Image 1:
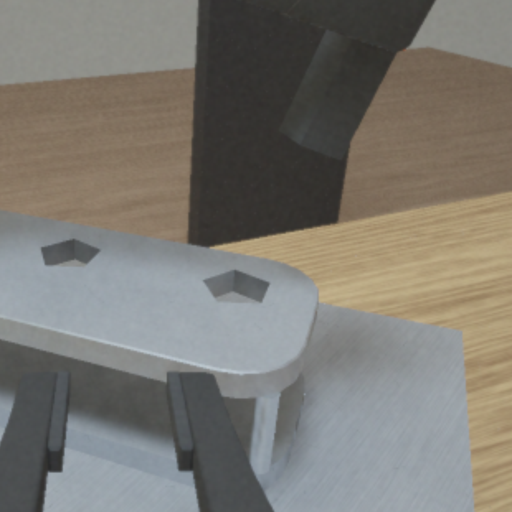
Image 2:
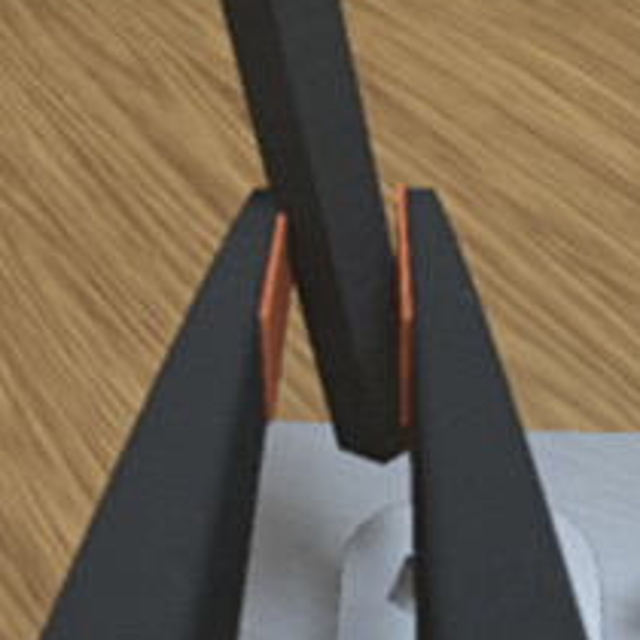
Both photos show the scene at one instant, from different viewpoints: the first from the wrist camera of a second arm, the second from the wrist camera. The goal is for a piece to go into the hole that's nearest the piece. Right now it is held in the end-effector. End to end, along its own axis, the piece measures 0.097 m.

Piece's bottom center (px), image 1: (312, 145)
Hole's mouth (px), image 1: (237, 287)
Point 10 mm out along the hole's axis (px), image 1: (240, 251)
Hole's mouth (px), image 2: (432, 588)
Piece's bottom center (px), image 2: (385, 433)
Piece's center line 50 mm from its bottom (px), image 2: (321, 163)
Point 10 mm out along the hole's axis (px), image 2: (434, 565)
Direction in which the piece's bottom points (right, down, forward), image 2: [0.21, 0.86, 0.46]
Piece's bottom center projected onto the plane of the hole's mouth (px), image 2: (383, 529)
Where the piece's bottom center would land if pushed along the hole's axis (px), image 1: (295, 277)

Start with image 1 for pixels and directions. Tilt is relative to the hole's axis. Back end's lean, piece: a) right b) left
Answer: a

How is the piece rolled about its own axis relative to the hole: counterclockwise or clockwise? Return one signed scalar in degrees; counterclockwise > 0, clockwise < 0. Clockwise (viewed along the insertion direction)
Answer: 3

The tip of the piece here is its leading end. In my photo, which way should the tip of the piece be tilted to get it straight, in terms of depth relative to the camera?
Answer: Away from the camera

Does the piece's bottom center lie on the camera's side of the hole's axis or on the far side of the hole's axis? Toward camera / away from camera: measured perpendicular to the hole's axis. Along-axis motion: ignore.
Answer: Far side

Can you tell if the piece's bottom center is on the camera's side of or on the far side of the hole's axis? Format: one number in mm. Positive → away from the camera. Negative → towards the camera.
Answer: 7.9
